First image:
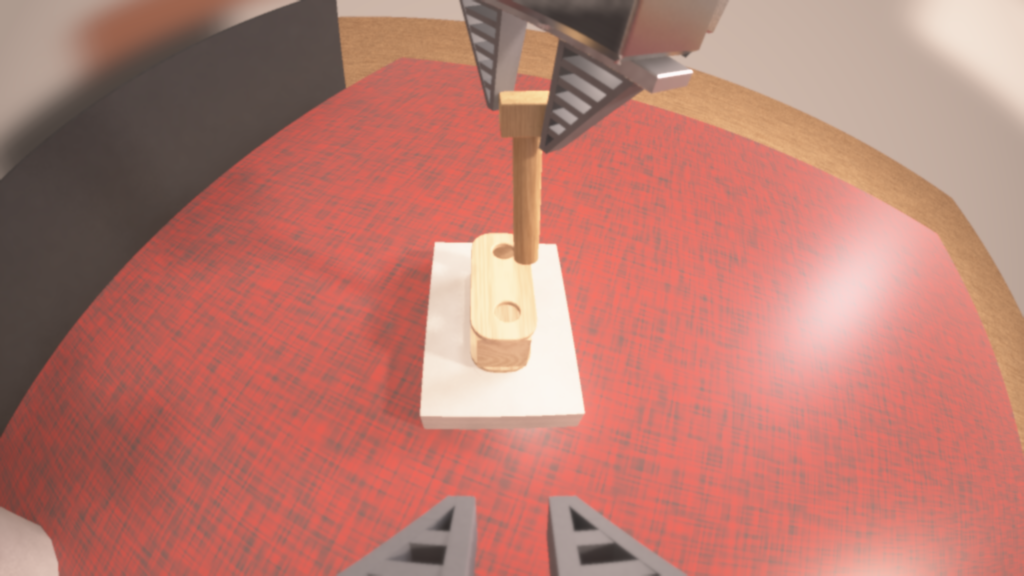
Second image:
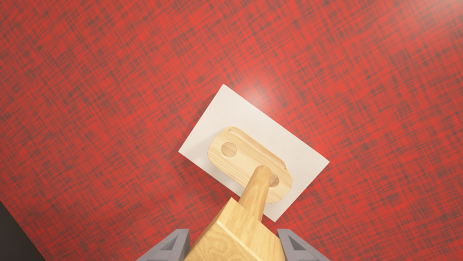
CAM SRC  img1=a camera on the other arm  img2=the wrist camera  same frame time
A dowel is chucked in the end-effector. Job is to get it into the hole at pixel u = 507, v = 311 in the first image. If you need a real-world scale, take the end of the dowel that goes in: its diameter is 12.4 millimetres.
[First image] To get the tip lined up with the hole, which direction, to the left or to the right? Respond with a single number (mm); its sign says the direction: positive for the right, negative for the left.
-6

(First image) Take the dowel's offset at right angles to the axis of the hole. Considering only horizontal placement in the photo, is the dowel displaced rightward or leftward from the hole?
It's displaced rightward.

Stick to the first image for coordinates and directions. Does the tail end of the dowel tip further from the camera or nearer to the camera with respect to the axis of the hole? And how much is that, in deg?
8° further

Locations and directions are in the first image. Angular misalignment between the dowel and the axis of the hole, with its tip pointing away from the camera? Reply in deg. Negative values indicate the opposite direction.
-8

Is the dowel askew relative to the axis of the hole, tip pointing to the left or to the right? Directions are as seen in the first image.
Right

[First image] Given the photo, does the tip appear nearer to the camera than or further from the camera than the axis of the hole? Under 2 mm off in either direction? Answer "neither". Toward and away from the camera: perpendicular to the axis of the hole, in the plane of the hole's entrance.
Further

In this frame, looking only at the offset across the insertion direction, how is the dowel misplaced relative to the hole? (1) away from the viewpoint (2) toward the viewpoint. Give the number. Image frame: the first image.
1
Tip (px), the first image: (525, 257)
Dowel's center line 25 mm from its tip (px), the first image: (526, 213)
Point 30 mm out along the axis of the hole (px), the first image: (511, 271)
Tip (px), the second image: (262, 173)
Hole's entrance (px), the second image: (270, 181)
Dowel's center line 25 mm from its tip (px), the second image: (257, 188)
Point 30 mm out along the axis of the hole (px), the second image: (274, 200)
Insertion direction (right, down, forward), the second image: [0.12, -0.16, 0.98]
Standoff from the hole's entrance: 23 mm
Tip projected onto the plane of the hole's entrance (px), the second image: (261, 162)
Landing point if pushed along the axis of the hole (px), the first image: (521, 287)

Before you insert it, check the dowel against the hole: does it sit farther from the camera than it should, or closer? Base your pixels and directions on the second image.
Closer

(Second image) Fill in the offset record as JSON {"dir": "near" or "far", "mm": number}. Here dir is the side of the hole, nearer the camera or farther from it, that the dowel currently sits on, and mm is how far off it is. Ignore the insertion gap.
{"dir": "near", "mm": 17}
